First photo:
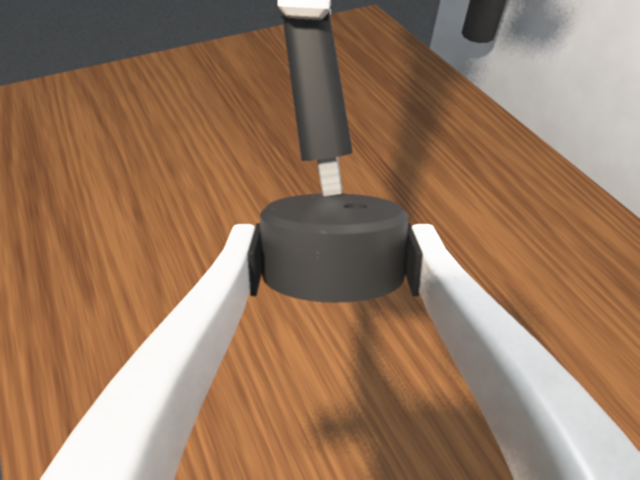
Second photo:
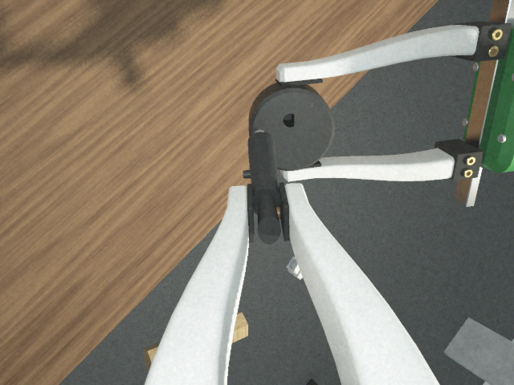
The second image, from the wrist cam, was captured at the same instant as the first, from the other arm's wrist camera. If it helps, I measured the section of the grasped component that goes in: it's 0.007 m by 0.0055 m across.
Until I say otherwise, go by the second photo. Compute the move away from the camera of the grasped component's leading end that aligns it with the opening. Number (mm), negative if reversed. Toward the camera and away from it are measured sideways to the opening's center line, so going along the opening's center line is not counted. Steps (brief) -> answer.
The second photo: tip at (259, 135), opening at (290, 120)
The first photo: tip at (332, 193), opening at (355, 206)
Let g be the gap along the axis, d the offset away from the second photo's camera, and s the offset to the right in the second photo
s ≈ -16.8 mm
In the second photo it looks 1.5 mm out along the axis: 0.3 g + 0.94 d + 0.13 s = 1.5
In the first photo it looks 4.2 mm out along the axis: 0.97 g - 0.06 d - 0.22 s = 4.2
Solving: g = 0.7 mm, d = 3.7 mm
Final answer: -3.7
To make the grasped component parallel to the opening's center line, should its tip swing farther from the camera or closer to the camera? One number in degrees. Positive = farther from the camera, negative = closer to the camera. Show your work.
Tip at (259, 135)
50 mm back along its center line: (265, 193)
If it were straight, that would be at (264, 176)
The difference has a component of 17.4 px farther from the camera
At about 2.24 px/mm, that's 17.4 / 2.24 = 7.8 mm
Its rear end leans asin(7.8 / 50) = 9° that way, so its tip points closer to the camera
Final answer: 9
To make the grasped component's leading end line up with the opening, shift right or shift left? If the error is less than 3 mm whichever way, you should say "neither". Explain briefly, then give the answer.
Tip at (259, 135), opening at (290, 120)
Gap along the axis ≈ 0.7 mm
Pushed straight in, it lands at (259, 135)
Its miss has a component of 33.0 px left
Scale that way ≈ 1.97 px/mm
Offset = 33.0 / 1.97 = 16.8 mm
Final answer: Right
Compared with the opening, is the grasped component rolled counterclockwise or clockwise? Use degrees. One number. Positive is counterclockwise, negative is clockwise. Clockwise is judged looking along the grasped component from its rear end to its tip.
0
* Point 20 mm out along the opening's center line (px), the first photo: (357, 139)
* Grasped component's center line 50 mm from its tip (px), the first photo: (308, 34)
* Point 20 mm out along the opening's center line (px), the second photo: (294, 133)
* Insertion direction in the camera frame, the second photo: [-0.03, -0.46, 0.89]
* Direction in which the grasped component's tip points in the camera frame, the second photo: [-0.04, -0.59, 0.81]
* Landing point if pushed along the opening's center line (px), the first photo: (332, 195)
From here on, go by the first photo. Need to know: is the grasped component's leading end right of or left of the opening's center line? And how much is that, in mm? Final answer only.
Left, 7.3 mm
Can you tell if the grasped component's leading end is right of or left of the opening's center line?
Left
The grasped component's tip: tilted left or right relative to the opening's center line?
Right
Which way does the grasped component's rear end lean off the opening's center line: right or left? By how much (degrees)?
Left, 9 deg
